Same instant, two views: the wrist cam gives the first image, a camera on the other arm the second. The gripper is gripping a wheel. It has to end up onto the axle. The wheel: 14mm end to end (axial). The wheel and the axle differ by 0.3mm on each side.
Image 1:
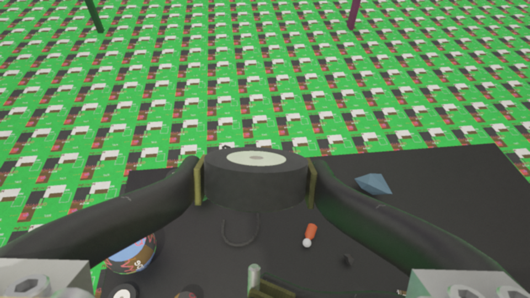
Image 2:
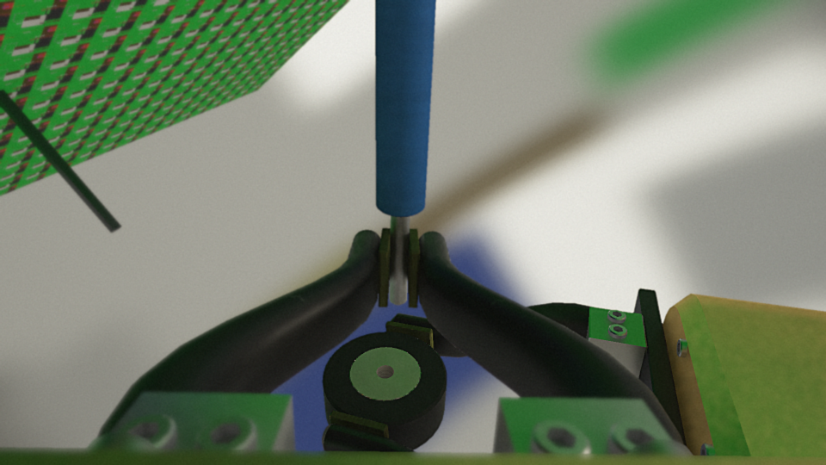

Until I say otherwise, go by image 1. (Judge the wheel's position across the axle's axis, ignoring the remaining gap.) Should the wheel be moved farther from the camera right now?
No
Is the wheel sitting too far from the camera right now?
Yes
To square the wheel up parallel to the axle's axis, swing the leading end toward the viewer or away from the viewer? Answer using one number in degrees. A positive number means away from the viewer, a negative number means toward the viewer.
-1
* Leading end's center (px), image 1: [255, 192]
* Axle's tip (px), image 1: [254, 266]
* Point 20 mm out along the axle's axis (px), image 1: [256, 219]
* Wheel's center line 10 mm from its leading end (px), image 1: [256, 167]
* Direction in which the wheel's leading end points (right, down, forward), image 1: [-0.05, 0.98, 0.22]
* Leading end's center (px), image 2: [385, 371]
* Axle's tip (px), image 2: [398, 301]
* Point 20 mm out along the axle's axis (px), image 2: [396, 355]
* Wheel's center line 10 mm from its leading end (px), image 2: [385, 394]
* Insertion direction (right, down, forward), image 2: [0.03, -0.87, -0.50]
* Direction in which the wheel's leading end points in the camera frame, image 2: [0.02, -0.87, -0.49]
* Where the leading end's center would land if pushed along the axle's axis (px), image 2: [385, 296]
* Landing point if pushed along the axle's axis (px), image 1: [252, 260]
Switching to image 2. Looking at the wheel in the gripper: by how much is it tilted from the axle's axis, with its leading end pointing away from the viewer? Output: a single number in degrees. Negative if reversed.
1
